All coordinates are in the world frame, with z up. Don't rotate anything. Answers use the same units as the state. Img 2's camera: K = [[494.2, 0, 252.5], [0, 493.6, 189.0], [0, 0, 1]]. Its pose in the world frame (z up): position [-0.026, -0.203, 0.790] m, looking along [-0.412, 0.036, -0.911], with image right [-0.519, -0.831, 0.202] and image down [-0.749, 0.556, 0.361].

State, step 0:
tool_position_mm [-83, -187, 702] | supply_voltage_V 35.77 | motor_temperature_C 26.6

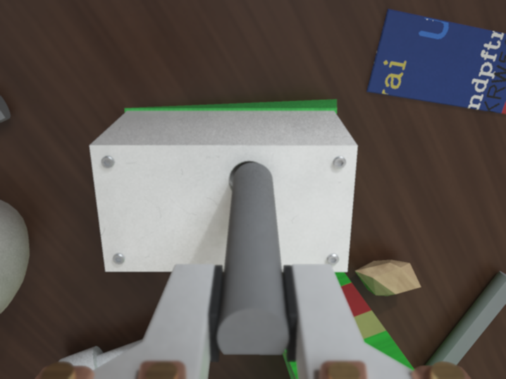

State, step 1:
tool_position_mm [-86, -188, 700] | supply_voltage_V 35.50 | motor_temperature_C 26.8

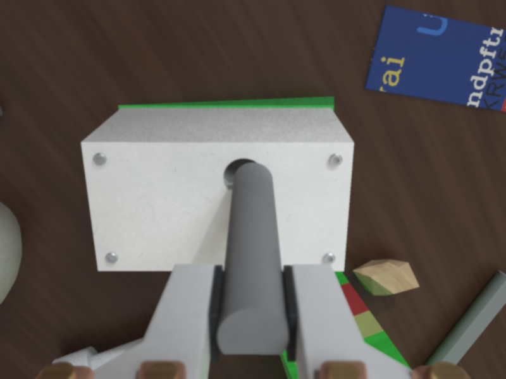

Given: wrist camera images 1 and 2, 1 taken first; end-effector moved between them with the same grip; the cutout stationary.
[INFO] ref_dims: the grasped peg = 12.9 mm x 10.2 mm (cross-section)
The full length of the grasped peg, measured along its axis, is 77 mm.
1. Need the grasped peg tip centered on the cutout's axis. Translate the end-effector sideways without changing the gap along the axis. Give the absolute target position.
[-84, -186, 699]
